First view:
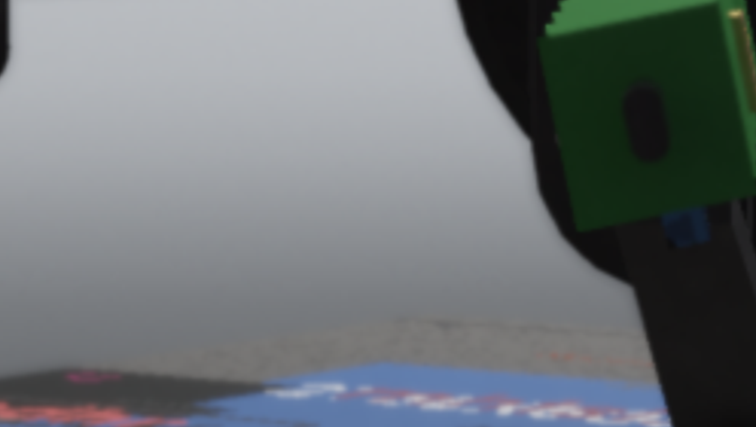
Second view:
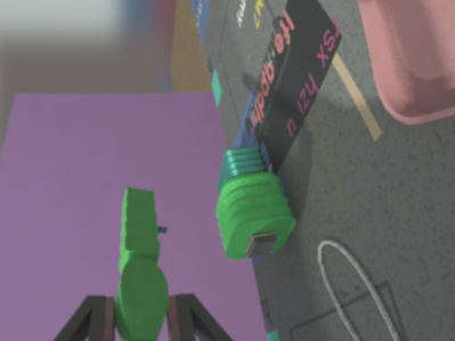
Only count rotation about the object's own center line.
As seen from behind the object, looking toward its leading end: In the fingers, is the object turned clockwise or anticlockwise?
Clockwise
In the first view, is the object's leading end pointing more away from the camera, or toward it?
Toward
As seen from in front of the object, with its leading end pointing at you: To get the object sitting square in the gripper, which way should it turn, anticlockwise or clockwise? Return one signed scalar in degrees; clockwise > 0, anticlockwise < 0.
11
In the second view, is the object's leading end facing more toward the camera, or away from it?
Away
